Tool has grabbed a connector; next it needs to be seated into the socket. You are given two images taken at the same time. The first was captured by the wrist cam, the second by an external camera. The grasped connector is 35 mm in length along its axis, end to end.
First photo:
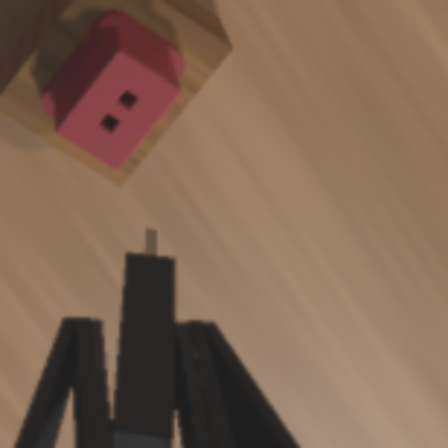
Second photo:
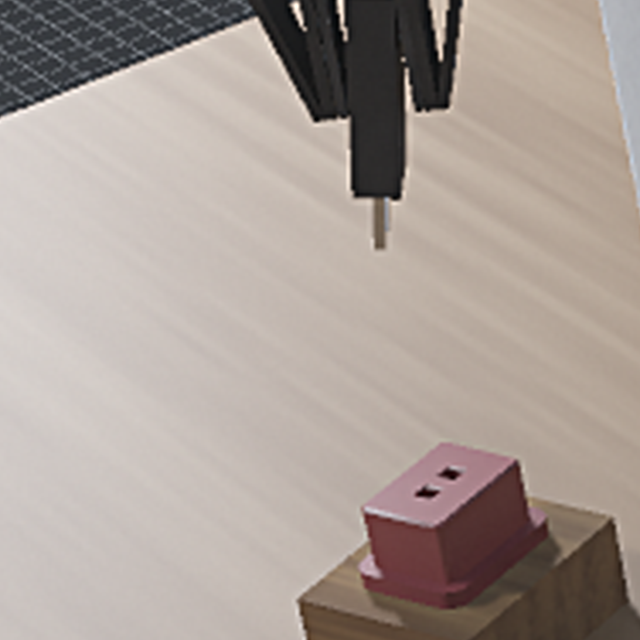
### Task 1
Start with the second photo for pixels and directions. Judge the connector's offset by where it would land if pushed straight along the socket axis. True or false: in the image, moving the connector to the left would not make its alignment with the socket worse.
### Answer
False
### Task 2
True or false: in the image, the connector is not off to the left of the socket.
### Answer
False
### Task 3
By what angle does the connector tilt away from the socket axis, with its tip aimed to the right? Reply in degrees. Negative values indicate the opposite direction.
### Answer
-9
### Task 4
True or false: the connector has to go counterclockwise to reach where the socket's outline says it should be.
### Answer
False.
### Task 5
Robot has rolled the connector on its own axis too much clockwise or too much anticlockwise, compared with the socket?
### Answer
anticlockwise
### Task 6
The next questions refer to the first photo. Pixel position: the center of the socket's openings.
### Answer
[118, 111]
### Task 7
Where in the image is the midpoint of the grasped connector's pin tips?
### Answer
[150, 251]
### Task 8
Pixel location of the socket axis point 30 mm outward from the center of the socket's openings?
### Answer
[139, 222]
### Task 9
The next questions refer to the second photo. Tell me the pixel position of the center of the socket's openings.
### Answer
[440, 482]
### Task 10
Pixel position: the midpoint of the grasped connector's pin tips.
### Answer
[382, 238]
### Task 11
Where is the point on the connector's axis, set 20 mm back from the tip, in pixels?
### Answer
[376, 92]
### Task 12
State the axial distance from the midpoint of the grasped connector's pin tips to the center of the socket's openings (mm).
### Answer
36
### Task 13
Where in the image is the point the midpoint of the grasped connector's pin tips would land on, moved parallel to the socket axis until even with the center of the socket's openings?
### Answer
[434, 482]
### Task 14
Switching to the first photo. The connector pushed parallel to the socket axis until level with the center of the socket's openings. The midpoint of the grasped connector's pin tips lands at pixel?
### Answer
[123, 112]
